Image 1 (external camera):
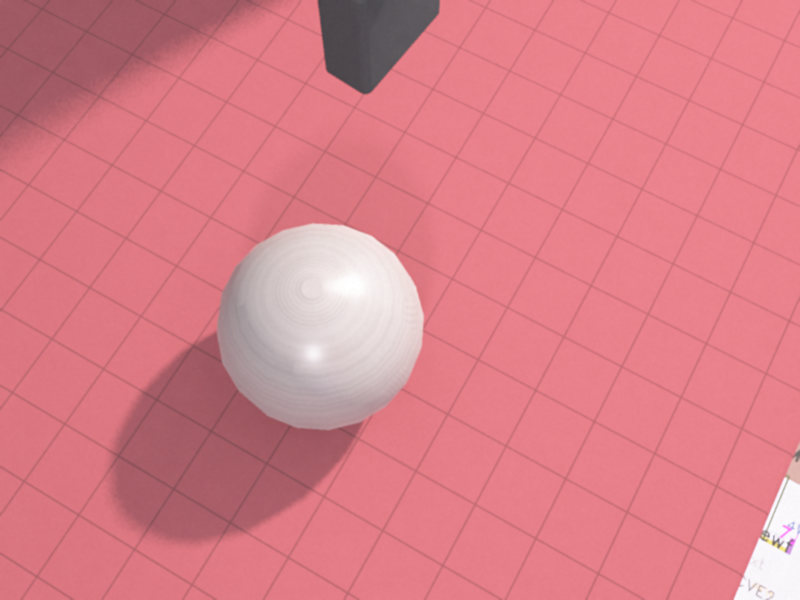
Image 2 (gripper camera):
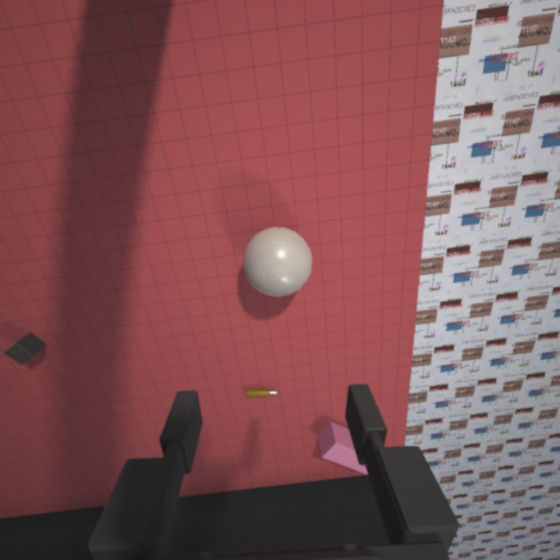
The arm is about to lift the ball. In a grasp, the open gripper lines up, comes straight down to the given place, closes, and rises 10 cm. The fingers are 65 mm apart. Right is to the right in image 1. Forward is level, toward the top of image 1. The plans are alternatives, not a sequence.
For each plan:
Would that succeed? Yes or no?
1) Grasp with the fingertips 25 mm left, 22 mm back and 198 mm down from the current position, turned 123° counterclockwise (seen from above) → No
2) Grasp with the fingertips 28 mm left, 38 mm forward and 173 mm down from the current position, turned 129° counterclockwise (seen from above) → No
